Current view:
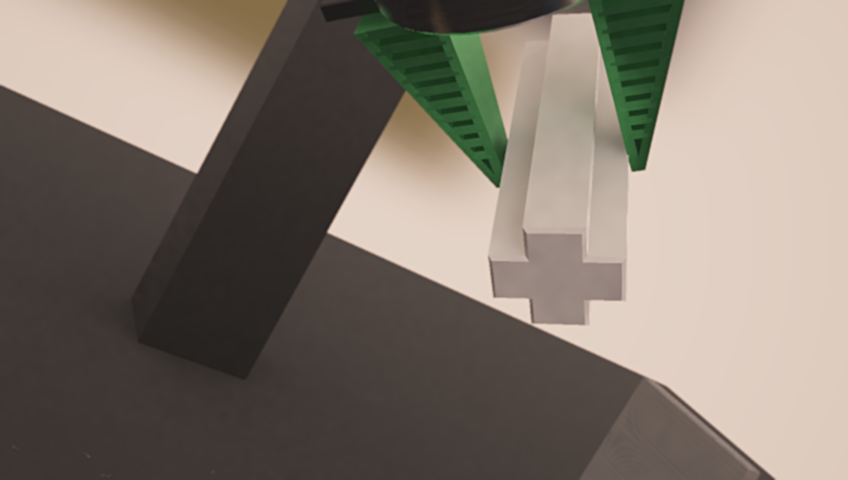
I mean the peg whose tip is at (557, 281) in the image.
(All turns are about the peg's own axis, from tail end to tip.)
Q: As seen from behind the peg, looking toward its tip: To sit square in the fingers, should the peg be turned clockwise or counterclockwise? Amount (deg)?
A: Clockwise, 9.9 degrees
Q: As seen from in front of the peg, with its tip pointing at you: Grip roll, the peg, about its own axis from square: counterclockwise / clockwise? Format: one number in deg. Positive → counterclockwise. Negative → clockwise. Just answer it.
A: -9.9
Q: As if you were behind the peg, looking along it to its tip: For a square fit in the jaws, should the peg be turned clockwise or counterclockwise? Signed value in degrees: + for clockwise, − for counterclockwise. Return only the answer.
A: 9.9
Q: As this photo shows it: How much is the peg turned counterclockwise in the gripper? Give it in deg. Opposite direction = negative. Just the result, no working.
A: -9.9
